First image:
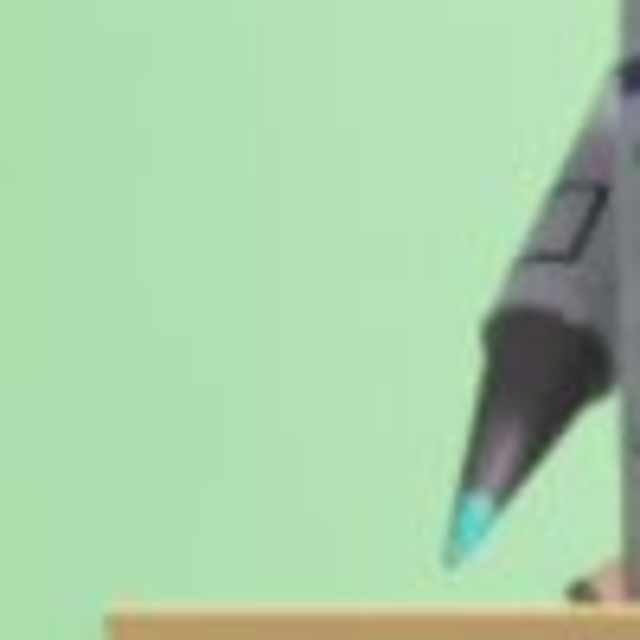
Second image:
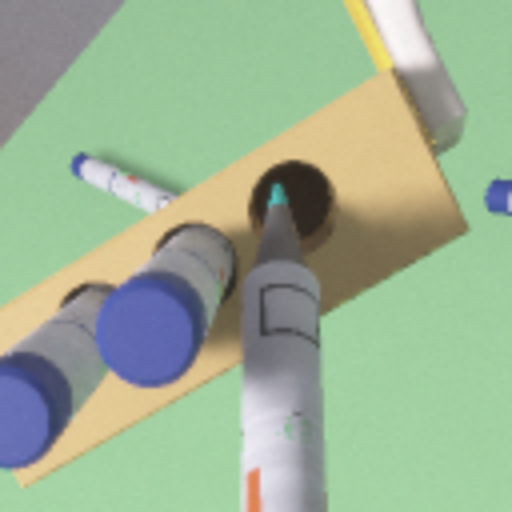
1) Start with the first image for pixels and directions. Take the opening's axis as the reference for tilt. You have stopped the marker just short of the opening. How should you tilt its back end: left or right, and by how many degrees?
Left, 21°
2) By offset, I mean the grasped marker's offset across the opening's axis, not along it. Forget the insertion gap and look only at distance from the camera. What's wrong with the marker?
Too close to the camera.
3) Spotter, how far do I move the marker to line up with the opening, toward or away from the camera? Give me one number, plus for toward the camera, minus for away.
-4 mm
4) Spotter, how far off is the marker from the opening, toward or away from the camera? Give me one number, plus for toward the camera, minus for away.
+4 mm
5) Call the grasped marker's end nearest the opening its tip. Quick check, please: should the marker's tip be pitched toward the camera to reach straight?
No
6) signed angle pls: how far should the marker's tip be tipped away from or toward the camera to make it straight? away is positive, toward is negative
+34°
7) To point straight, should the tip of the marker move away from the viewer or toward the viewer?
away
